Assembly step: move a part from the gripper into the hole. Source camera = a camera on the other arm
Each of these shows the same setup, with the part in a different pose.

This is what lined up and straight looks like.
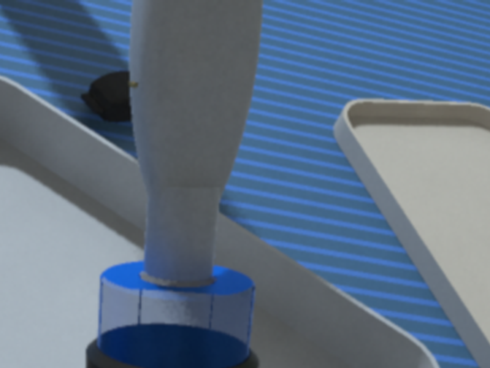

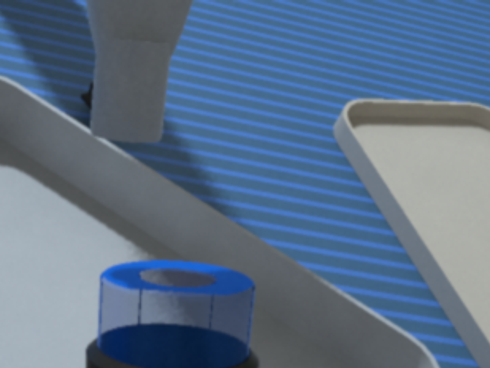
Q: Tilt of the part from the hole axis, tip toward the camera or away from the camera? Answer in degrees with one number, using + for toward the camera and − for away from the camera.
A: -2

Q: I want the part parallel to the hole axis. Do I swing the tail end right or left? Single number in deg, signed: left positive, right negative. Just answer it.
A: 3

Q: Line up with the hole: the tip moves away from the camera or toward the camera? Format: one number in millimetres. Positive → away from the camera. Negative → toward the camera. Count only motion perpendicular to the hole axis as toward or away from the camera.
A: -2.1

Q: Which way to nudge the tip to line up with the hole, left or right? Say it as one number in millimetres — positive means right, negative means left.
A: 7.7

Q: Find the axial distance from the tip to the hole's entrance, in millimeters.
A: 16.9 mm

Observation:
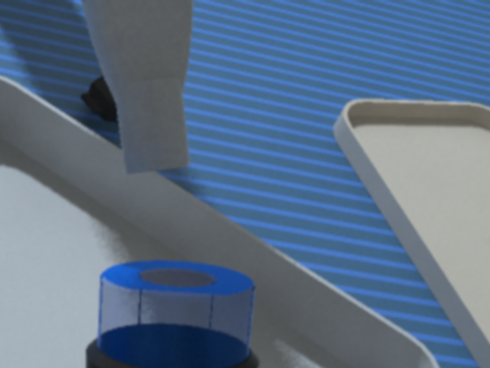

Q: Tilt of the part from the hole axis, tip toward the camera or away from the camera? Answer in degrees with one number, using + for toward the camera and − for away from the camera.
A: 6

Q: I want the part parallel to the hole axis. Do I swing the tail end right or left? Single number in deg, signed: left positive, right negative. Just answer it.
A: -10

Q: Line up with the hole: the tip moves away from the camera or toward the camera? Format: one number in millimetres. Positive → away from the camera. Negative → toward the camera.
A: -11.7

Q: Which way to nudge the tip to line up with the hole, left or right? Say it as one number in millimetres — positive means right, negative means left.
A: 3.6

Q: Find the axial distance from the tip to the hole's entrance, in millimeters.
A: 12.0 mm

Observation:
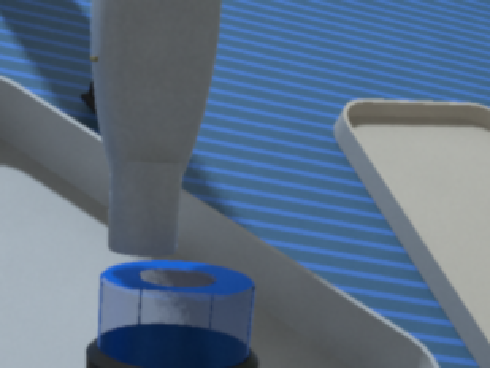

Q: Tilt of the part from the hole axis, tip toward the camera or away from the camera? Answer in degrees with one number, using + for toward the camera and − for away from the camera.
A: 1

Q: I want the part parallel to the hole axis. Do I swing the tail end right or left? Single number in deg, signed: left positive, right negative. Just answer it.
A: 0

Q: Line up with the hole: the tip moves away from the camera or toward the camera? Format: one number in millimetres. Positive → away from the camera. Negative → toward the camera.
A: -0.7

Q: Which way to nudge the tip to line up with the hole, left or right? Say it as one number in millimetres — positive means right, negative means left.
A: 4.8

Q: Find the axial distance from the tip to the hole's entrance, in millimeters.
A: 3.1 mm

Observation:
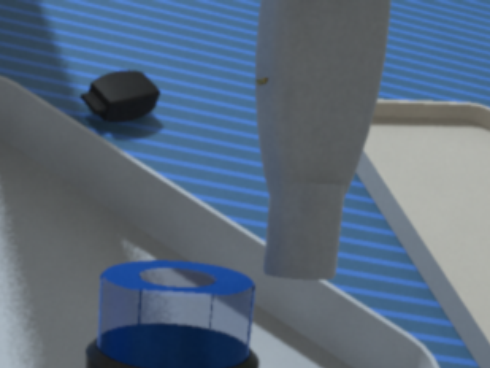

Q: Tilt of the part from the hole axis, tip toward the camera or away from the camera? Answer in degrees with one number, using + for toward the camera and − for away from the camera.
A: 7

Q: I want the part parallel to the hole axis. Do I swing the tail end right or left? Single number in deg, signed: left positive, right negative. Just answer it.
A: -1

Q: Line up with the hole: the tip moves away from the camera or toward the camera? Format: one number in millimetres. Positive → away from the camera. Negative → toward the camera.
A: 0.0

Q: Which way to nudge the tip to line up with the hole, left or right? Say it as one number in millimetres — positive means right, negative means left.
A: -15.2

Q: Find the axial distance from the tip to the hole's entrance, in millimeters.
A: 1.5 mm

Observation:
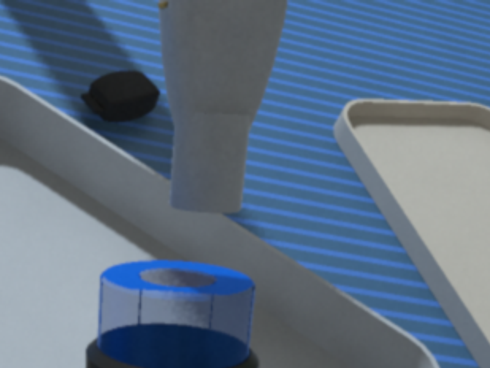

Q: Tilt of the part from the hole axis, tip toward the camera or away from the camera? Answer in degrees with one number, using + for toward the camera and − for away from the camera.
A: 2

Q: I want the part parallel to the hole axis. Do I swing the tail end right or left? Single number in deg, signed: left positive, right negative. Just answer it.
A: 0

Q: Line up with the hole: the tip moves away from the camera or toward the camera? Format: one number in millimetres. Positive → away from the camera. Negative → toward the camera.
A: 0.5

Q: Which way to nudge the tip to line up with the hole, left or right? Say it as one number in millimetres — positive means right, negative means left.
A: -2.8

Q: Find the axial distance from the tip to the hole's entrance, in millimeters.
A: 9.1 mm

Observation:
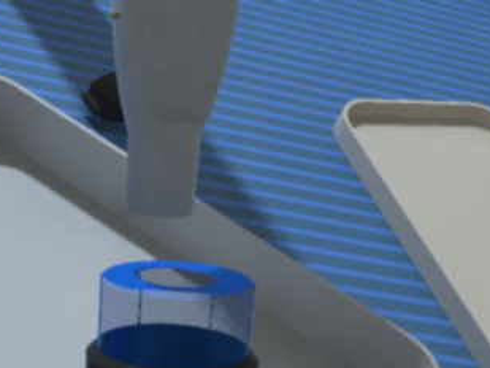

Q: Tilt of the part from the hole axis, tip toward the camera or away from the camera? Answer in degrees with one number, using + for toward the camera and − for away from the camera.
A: 0

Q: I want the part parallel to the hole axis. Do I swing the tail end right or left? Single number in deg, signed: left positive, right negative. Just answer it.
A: 1

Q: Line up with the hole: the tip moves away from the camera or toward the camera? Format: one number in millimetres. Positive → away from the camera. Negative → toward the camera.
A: -2.3

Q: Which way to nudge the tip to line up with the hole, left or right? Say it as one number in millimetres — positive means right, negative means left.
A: 3.1

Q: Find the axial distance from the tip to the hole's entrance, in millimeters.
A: 7.9 mm

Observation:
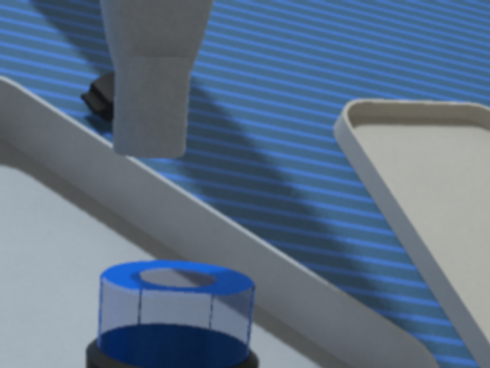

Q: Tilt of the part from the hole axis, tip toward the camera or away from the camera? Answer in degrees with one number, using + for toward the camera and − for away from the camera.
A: -2

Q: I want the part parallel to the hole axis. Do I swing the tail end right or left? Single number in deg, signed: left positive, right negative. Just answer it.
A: 0

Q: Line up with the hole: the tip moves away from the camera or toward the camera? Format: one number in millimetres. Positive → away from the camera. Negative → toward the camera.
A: -1.2

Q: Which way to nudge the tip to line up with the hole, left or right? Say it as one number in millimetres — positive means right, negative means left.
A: 4.7

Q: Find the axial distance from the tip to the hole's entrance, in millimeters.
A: 15.2 mm
